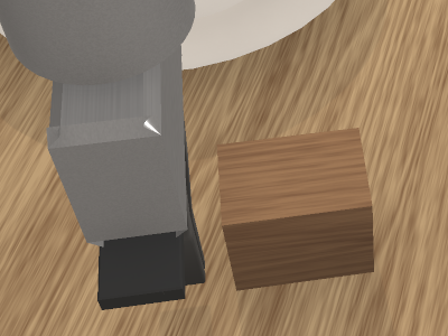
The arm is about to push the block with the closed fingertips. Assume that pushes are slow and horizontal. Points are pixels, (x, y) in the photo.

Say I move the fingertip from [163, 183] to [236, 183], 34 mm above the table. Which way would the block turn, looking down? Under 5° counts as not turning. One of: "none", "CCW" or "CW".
none
